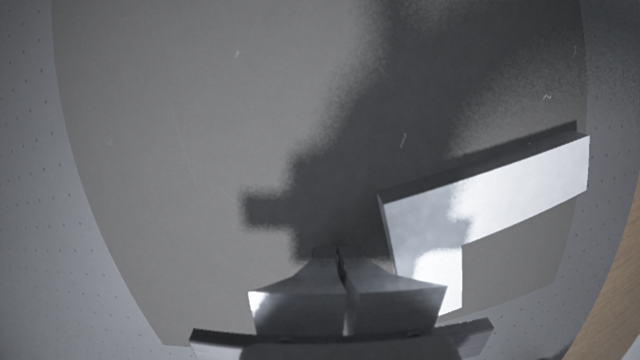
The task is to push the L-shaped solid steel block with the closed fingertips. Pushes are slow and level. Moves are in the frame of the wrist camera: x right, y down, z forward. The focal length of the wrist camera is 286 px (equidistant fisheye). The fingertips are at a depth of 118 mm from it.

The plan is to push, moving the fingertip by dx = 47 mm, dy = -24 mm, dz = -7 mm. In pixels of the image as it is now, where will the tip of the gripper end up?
[449, 207]

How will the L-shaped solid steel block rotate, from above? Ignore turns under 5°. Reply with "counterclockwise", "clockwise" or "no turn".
clockwise
